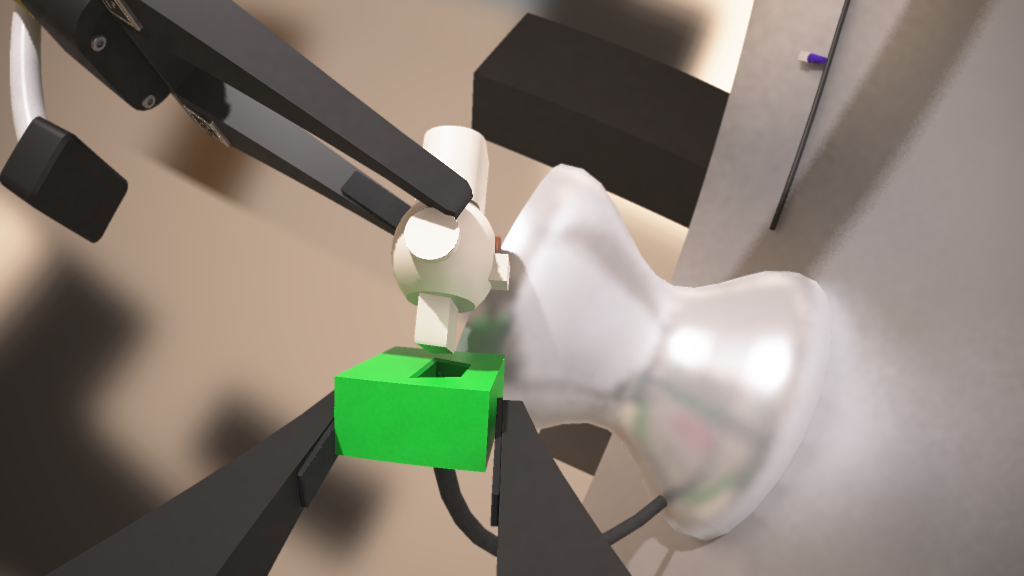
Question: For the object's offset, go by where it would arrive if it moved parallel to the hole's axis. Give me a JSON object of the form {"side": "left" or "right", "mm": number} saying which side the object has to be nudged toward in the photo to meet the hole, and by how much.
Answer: {"side": "right", "mm": 2.0}
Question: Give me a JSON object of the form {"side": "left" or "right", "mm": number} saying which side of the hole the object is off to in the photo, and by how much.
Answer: {"side": "left", "mm": 2.0}
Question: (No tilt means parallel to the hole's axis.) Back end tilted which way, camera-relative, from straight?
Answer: Away from the camera.
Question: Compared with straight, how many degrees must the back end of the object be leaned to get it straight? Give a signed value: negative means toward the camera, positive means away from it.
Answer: -14°
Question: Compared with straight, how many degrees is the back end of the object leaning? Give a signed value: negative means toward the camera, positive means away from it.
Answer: +14°
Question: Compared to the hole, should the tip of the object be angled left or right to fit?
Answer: Right.
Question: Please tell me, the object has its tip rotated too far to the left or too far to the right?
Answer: Too far to the left.
